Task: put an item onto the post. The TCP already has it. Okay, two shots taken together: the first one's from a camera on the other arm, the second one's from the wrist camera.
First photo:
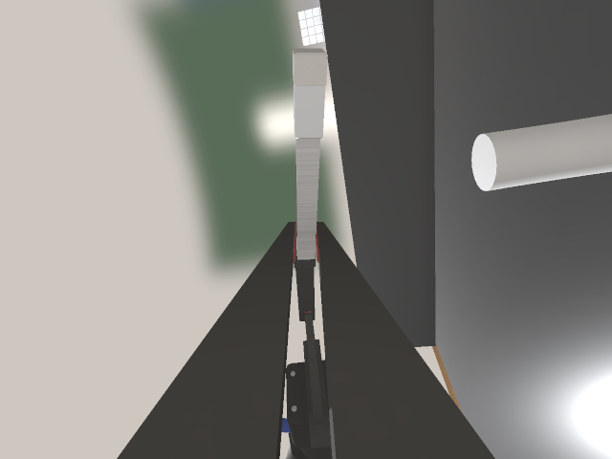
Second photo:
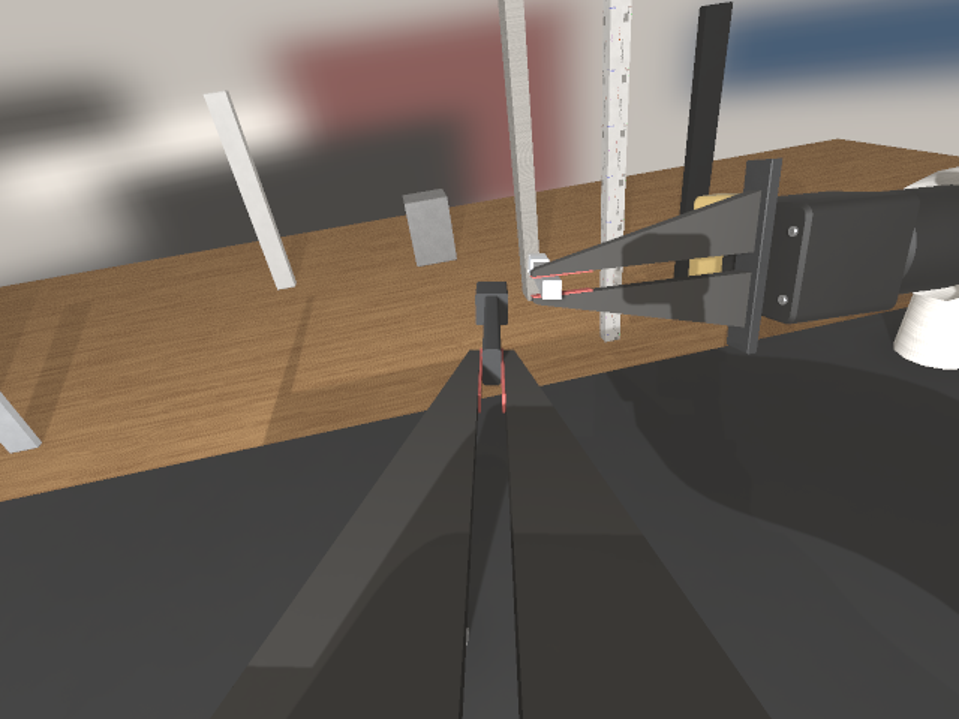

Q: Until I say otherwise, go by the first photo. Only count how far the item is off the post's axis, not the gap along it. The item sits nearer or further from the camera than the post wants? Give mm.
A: Further, 28.9 mm.
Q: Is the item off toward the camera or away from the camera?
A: away from the camera
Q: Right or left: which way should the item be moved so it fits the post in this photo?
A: right
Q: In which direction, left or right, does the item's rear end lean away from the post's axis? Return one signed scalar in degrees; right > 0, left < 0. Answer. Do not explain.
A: +3
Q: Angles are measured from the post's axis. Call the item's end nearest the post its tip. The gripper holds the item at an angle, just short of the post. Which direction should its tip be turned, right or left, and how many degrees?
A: Right, 3 degrees
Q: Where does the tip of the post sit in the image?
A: (305, 253)
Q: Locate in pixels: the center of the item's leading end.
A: (302, 233)
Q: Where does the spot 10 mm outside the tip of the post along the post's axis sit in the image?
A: (305, 267)
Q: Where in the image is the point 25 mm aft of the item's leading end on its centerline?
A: (304, 263)
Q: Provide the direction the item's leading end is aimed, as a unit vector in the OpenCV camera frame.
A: [-0.03, -0.79, -0.61]
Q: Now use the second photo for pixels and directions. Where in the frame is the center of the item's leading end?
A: (491, 295)
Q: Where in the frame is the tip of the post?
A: (552, 290)
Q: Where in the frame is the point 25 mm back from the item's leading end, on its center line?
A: (491, 311)
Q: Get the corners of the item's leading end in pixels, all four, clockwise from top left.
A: (476, 281), (506, 281), (506, 310), (477, 310)
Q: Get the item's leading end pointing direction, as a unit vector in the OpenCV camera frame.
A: [0.02, -0.39, 0.92]
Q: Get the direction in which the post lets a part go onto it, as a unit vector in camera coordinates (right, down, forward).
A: [0.03, -0.34, 0.94]
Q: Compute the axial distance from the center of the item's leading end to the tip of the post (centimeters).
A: 0.98
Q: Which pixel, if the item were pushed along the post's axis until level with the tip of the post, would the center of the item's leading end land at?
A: (491, 291)
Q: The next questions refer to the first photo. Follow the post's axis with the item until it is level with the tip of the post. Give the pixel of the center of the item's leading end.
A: (303, 220)
